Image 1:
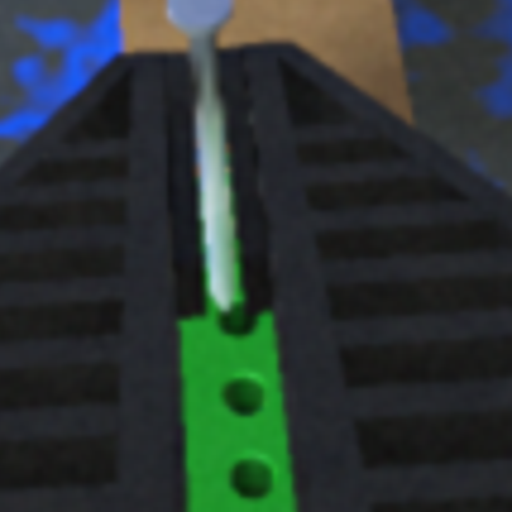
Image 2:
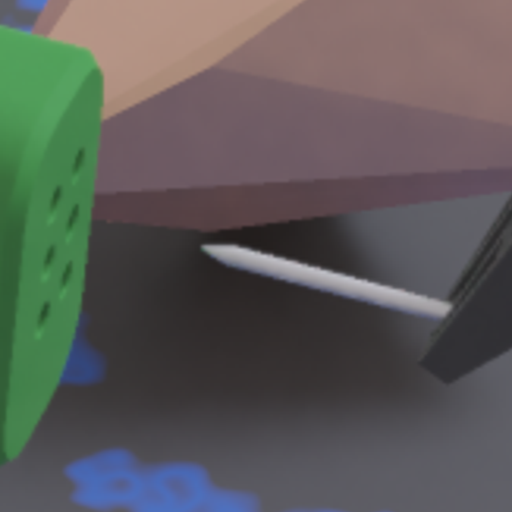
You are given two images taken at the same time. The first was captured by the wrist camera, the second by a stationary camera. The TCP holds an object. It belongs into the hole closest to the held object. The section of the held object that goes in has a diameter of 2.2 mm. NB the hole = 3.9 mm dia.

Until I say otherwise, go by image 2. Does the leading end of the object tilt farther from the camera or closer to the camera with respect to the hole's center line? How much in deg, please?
0°
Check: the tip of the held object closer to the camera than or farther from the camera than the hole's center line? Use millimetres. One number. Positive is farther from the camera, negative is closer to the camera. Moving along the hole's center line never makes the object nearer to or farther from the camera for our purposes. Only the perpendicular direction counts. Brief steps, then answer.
Image 2: leading end at [202, 248], hole at [71, 223]
Image 1: leading end at [225, 310], hole at [244, 393]
Let g be the gap along the axis, d the offset away from image 2's camera, and s the offset downward in image 2
s ≈ -1.1 mm
In image 2 it looks 14.8 mm out along the axis: 0.98 g + 0.21 d = 14.8
In image 1 it looks -1.1 mm across the axis (right is positive): -0.8 d + 0.6 s = -1.1
Solving: g = 15.0 mm, d = 0.6 mm
Answer: 0.6
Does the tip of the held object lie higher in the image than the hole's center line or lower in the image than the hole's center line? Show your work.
Leading end at [202, 248], hole at [71, 223]
Gap along the axis ≈ 15.0 mm
Pushed straight in, it lands at [75, 214]
Its miss has a component of 9.6 px up in the image
Scale that way ≈ 8.95 px/mm
Offset = 9.6 / 8.95 = 1.1 mm
Answer: higher
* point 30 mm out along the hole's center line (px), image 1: [230, 204]
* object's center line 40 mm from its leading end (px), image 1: [200, 14]
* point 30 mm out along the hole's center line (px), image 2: [326, 291]
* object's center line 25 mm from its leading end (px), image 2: [416, 305]
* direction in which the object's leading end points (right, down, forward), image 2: [-0.96, -0.23, 0.18]
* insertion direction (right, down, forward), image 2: [-0.96, -0.23, 0.18]
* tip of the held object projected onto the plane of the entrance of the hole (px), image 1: [232, 399]
